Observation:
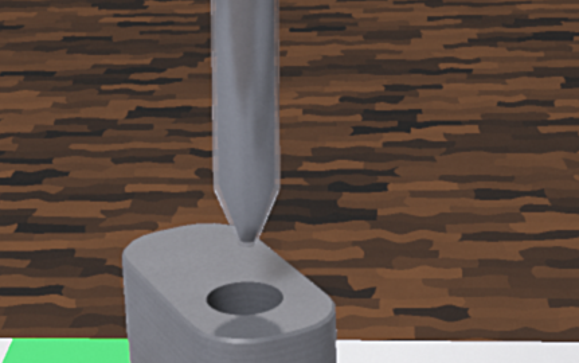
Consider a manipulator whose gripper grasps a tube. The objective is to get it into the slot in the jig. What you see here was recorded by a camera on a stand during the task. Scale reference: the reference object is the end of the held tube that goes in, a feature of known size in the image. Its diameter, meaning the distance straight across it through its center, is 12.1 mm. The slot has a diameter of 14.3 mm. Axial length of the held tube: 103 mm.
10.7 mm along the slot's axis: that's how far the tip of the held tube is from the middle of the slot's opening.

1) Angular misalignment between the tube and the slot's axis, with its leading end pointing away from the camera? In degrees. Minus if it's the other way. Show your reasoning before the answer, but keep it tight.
Leading end at (247, 244)
30 mm back along its center line: (245, 84)
If it were straight, that would be at (239, 88)
The difference has a component of 5.0 px away from the camera
At about 1.77 px/mm, that's 5.0 / 1.77 = 2.8 mm
Its tail end leans asin(2.8 / 30) = 5° that way, so its leading end points towards the camera
Answer: -5
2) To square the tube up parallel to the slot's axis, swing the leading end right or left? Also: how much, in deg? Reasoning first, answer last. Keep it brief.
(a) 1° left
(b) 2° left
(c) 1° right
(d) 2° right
Leading end at (247, 244)
30 mm back along its center line: (245, 84)
If it were straight, that would be at (239, 88)
The difference has a component of 6.7 px right
At about 5.59 px/mm, that's 6.7 / 5.59 = 1.2 mm
Its tail end leans asin(1.2 / 30) = 2° that way, so its leading end points left
Answer: d
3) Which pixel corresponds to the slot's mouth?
(244, 298)
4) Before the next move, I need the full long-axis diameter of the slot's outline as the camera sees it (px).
77
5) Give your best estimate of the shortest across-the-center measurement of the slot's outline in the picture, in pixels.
33
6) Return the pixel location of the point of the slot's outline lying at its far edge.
(243, 281)
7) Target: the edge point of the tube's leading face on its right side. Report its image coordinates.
(255, 244)
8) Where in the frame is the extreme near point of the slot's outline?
(245, 315)
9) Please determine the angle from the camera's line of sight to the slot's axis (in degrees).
65
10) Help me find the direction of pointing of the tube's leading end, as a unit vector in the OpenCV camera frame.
[0.02, 0.99, 0.17]
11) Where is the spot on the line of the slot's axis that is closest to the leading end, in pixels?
(241, 244)
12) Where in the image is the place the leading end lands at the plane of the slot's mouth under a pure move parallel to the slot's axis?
(250, 298)
